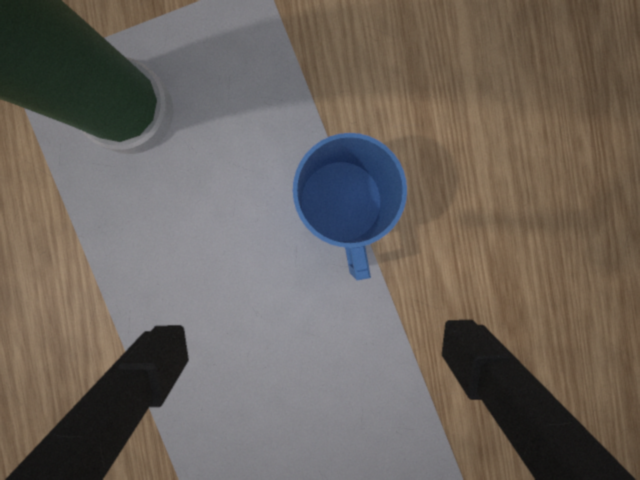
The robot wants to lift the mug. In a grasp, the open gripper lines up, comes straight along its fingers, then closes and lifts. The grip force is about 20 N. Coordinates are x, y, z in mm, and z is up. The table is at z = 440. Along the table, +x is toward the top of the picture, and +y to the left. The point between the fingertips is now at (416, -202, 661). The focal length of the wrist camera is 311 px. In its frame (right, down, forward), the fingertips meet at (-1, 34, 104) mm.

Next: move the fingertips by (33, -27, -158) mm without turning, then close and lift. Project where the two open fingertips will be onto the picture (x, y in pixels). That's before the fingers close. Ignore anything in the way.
(296, 238) and (396, 236)

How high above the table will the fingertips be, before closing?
62 mm

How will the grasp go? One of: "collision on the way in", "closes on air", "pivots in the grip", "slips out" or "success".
success

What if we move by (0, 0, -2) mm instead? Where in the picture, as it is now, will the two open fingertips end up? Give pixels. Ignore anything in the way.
(190, 340) and (439, 335)

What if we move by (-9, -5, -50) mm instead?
(239, 327) and (411, 323)
